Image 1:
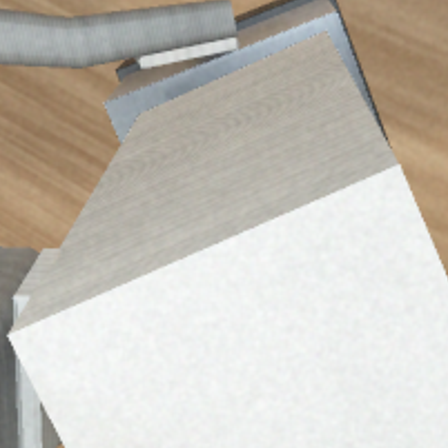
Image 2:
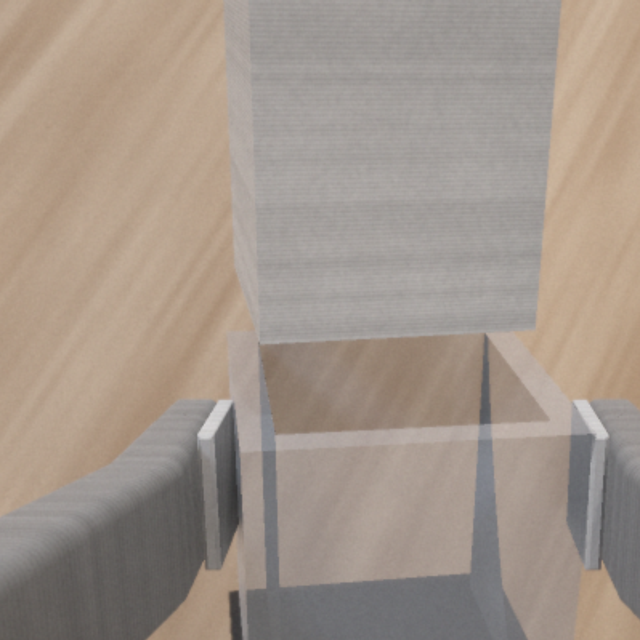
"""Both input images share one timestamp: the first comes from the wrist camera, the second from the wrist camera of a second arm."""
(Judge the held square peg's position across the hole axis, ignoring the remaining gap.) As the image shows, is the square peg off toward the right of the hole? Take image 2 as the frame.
No
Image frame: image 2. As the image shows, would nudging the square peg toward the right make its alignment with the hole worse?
No
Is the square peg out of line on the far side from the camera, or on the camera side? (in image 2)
On the far side from the camera, 2 mm.
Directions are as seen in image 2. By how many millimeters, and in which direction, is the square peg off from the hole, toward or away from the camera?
2 mm away from the camera
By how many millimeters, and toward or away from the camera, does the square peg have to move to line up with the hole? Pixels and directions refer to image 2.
2 mm toward the camera.
